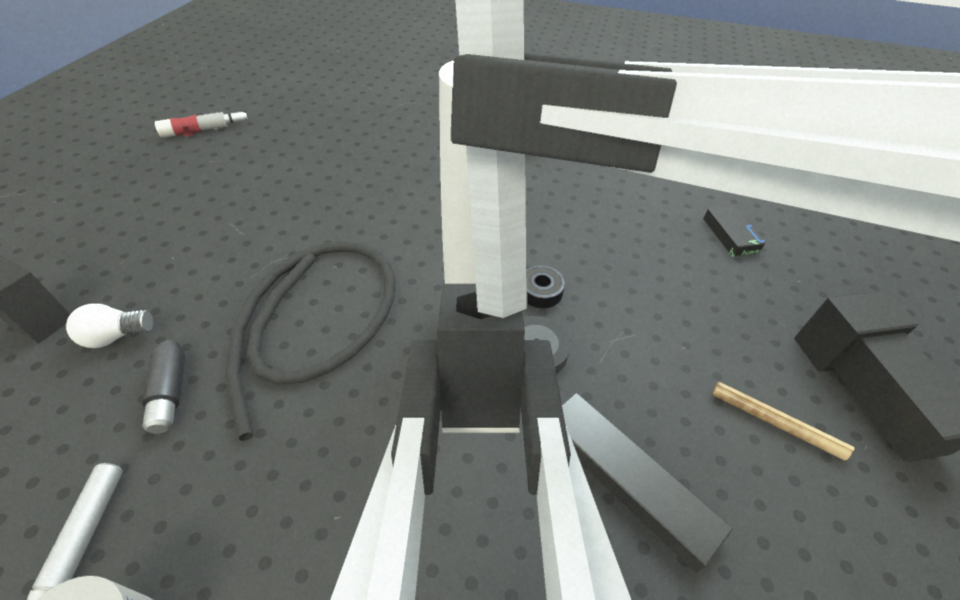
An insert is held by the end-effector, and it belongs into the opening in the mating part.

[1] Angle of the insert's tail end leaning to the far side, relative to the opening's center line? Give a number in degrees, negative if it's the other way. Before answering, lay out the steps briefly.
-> If it were straight, the insert would be seen about 59° from end-on
It's seen about 58° from end-on
Its tail end leans 59 - 58 = 1° to the near side, so its tip points to the far side
Final answer: -1
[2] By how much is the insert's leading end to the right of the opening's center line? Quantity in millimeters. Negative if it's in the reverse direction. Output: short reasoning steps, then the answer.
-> Tip at (501, 302), opening at (480, 304)
Gap along the axis ≈ 0.6 mm
Pushed straight in, it lands at (501, 304)
Its miss has a component of 20.4 px right
Scale that way ≈ 3.51 px/mm
Offset = 20.4 / 3.51 = 5.8 mm
Final answer: 5.8
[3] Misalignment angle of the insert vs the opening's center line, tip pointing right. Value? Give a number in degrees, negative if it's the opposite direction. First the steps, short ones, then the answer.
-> Tip at (501, 302)
50 mm back along its center line: (493, 118)
If it were straight, that would be at (505, 117)
The difference has a component of 12.3 px left
At about 4.33 px/mm, that's 12.3 / 4.33 = 2.8 mm
Its tail end leans asin(2.8 / 50) = 3° that way, so its tip points right
Final answer: 3
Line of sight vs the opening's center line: 59°
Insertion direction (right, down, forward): [0.00, 0.85, 0.52]
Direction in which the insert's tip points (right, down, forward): [0.06, 0.85, 0.53]
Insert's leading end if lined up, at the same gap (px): (480, 302)
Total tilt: 3°
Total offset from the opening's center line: 5.8 mm
